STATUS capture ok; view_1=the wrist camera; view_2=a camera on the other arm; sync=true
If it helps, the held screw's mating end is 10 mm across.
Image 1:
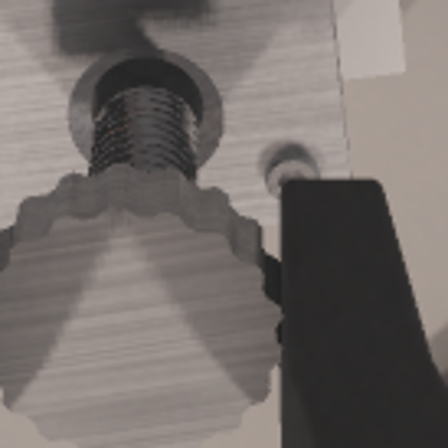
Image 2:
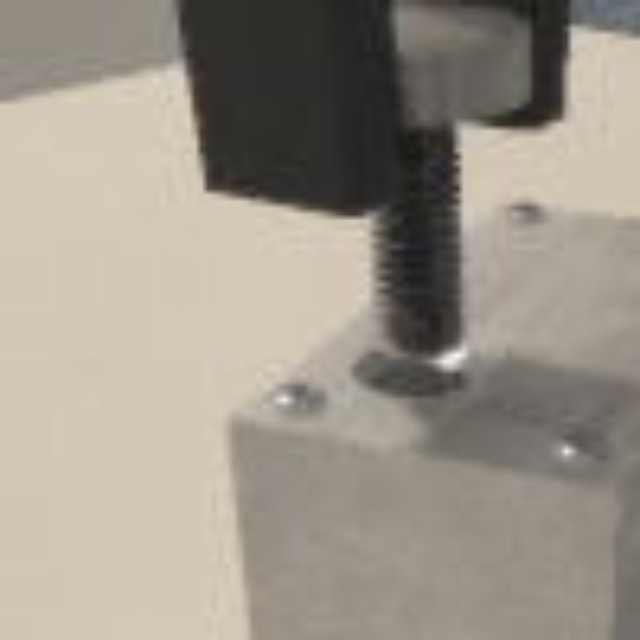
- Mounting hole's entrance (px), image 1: (146, 118)
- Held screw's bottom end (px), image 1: (147, 132)
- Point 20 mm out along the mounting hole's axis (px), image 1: (136, 232)
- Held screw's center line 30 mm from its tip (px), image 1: (131, 318)
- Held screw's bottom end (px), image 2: (419, 342)
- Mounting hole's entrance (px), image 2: (419, 368)
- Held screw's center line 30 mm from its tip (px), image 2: (408, 59)
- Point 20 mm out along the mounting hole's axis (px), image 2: (412, 188)
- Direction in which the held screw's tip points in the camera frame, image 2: [0.01, 0.87, 0.50]
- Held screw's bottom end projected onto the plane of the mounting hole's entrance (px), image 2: (420, 369)
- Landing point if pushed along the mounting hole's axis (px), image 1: (148, 116)

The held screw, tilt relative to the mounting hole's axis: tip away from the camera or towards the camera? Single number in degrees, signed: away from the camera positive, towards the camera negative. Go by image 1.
0
